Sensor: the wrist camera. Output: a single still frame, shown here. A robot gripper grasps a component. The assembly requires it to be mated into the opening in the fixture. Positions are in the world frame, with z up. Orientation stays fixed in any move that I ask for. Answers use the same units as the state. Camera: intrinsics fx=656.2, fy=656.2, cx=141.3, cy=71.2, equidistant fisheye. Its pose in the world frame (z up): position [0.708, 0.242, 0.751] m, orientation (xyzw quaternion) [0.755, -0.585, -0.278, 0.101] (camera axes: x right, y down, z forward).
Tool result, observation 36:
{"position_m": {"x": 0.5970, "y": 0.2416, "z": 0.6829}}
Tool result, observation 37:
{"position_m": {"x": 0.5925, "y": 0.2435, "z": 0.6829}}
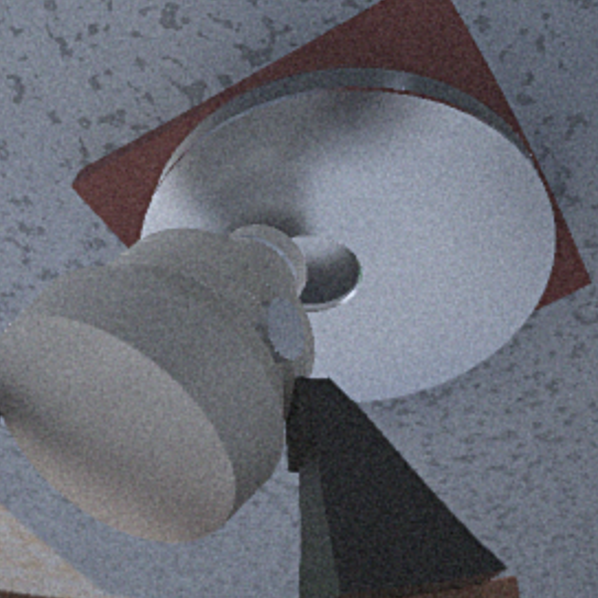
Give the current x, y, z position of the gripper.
{"x": 0.5925, "y": 0.2435, "z": 0.6829}
